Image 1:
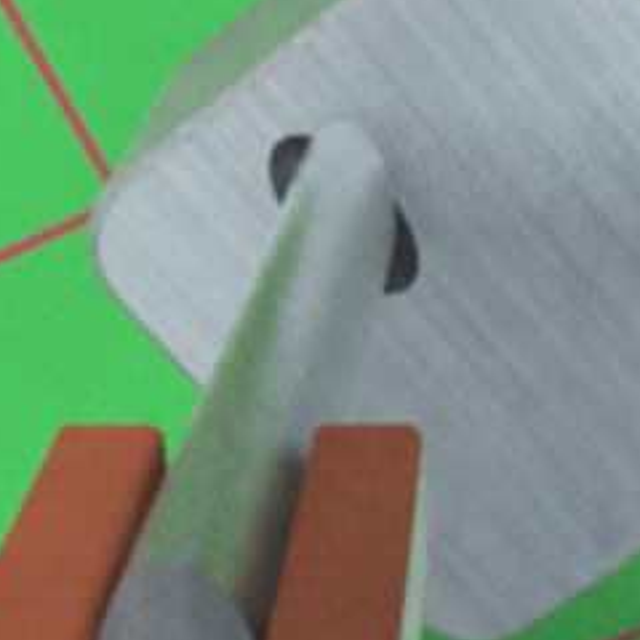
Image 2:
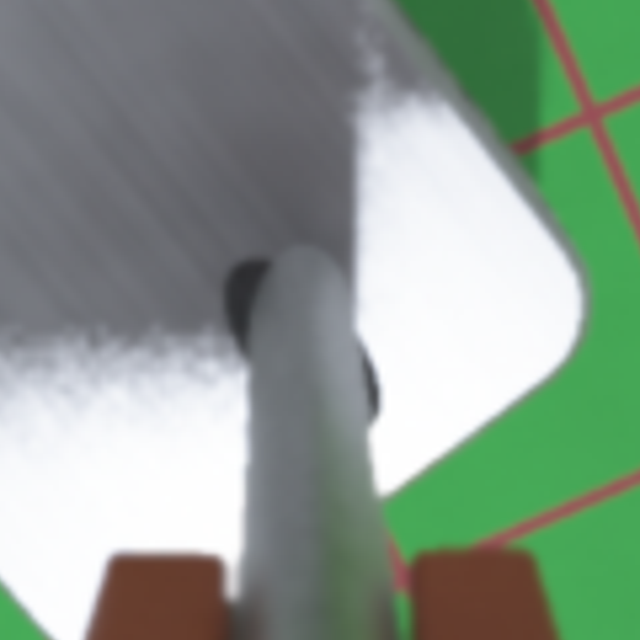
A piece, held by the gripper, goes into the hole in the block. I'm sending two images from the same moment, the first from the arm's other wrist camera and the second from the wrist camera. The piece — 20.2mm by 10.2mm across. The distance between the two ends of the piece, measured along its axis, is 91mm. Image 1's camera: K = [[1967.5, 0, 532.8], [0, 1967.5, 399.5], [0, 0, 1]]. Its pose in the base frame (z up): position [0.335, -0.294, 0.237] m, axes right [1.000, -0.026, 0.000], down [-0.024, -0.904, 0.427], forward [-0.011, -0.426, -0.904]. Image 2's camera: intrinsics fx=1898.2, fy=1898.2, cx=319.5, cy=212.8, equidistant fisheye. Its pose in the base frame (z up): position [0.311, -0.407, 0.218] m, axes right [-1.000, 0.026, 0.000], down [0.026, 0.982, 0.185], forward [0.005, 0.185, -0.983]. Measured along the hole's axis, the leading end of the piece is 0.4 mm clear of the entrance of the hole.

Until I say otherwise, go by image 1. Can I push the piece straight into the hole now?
Not yet. Turn the piece 37.9° counterclockwise, as seen from its rear end. Then push it straight in.
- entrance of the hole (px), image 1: (344, 215)
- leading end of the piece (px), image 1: (344, 217)
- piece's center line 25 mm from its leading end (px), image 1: (315, 306)
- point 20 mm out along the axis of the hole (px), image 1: (326, 289)
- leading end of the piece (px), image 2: (303, 350)
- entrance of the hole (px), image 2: (304, 349)
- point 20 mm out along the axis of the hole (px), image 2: (302, 411)
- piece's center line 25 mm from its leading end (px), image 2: (307, 437)
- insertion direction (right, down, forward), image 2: [0.00, -0.19, 0.98]
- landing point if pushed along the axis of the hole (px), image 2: (303, 349)
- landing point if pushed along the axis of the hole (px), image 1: (345, 216)
